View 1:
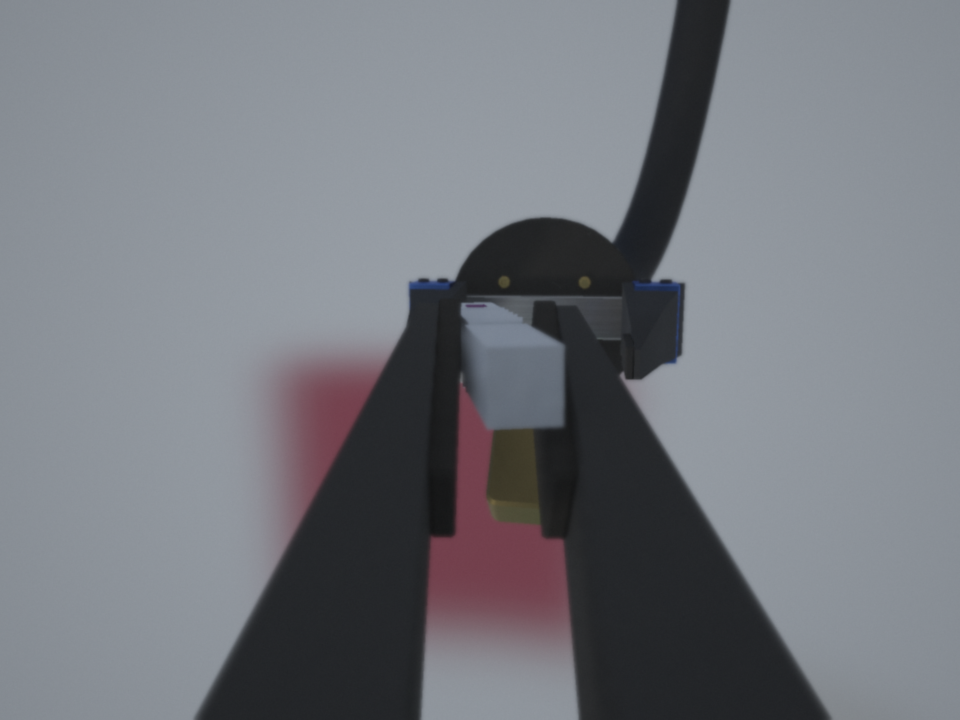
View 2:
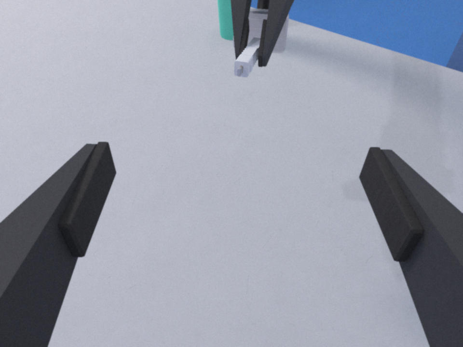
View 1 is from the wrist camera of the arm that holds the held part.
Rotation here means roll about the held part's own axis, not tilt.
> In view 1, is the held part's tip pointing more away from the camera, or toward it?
Away
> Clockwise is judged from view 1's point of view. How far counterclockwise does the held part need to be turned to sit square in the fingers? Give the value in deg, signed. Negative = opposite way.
-2
